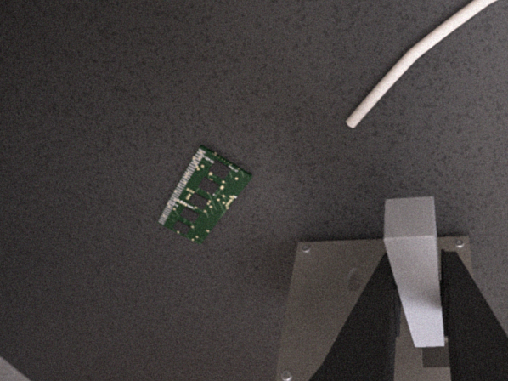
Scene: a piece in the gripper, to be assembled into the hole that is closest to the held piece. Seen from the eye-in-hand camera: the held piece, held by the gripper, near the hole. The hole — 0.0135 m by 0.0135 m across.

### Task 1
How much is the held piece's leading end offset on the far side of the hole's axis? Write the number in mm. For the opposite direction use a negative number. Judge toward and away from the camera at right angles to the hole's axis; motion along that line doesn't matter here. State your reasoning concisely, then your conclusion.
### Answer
Tip at (429, 333), hole at (437, 352)
Gap along the axis ≈ 18.4 mm
Pushed straight in, it lands at (429, 351)
Its miss has a component of 1.1 px away from the camera
Scale that way ≈ 2.01 px/mm
Offset = 1.1 / 2.01 = 0.5 mm
Final answer: 0.5
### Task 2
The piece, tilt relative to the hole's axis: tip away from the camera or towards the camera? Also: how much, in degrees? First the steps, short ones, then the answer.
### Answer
If it were straight, the piece would be seen about 27° from end-on
It's seen about 19° from end-on
Its tail end leans 27 - 19 = 8° towards the camera, so its tip points away from the camera
Final answer: Away, 8 degrees
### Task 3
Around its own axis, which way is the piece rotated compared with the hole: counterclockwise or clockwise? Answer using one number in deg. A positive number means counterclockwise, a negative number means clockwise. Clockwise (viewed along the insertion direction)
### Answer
-1
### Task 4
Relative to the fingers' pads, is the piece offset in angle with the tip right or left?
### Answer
Right
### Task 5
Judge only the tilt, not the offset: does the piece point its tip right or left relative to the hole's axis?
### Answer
Right
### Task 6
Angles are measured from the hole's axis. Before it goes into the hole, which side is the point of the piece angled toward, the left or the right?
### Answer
It's angled toward the right.
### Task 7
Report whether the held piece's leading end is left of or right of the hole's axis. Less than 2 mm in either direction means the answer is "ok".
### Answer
Left
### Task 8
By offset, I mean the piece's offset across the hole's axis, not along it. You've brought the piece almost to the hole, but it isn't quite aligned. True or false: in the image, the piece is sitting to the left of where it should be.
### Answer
True
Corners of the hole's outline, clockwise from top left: (421, 339), (451, 338), (453, 366), (422, 367)
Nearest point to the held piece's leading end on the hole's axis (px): (437, 334)
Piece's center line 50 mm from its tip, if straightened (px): (428, 259)
